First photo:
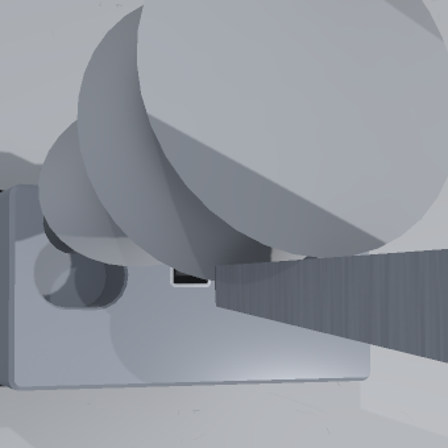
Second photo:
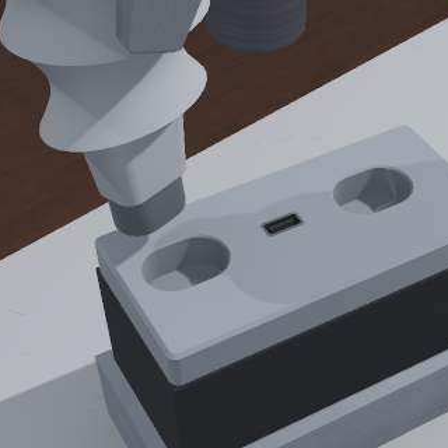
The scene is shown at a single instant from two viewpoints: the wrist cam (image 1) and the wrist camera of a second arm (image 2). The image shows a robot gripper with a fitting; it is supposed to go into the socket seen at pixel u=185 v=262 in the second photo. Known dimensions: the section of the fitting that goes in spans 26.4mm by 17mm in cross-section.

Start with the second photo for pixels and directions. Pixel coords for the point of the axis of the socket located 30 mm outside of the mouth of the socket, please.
[179, 192]
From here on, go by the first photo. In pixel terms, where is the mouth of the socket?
[81, 273]
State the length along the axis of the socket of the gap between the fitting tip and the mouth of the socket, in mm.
12 mm
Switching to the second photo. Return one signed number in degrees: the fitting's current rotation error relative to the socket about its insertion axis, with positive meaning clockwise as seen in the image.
-20
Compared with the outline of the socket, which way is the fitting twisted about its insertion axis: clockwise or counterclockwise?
It's twisted counterclockwise.
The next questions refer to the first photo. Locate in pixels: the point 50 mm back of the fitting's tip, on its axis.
[172, 164]
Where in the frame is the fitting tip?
[84, 220]
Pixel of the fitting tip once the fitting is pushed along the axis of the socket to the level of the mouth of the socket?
[67, 225]
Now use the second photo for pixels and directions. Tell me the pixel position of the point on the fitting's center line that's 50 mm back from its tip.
[118, 72]
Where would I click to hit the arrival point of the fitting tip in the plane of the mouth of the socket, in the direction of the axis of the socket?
[154, 240]
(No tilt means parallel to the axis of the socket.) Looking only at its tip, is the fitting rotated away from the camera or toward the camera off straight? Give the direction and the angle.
Toward the camera, 6°
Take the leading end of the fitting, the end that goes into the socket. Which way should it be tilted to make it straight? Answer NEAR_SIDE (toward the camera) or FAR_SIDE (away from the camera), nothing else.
FAR_SIDE
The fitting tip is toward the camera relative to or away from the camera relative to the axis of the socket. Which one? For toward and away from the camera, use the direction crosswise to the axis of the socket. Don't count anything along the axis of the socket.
away
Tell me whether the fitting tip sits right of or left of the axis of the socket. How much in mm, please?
left, 10 mm
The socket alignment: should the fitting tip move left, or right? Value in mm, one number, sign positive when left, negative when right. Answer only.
-10
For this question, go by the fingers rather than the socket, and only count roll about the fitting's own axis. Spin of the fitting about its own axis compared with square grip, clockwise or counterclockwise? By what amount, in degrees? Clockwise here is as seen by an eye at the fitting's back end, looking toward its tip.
counterclockwise, 20°
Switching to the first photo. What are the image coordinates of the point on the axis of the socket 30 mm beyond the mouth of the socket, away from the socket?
[129, 268]
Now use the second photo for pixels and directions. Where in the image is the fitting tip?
[150, 213]
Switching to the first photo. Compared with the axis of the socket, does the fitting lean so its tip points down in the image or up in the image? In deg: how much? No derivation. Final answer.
down, 7°
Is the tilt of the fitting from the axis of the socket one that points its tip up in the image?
no
